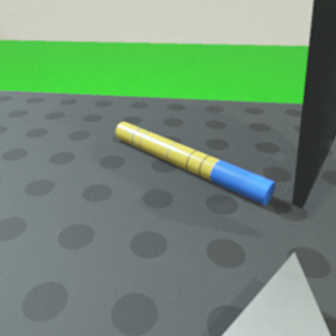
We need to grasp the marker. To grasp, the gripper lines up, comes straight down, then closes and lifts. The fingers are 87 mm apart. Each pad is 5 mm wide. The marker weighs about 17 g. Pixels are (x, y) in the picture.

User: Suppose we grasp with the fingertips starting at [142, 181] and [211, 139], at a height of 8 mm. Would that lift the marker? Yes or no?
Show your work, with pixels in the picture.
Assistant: Way in: clear.
The fingers overlap it by 9 mm from their tips.
Width at the pads: 15 mm
Once gripped, the pads press on it head-on.
Weight: about 17 g
Center of mass: [183, 157], 1 mm horizontally from the middle of where it's gripped
The pads can hold that.
Answer: Yes
